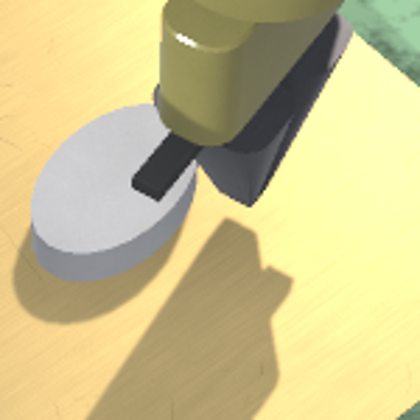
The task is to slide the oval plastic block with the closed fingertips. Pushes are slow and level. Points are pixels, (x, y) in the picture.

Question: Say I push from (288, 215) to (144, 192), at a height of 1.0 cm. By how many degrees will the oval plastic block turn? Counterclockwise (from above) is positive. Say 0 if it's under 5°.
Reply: 0
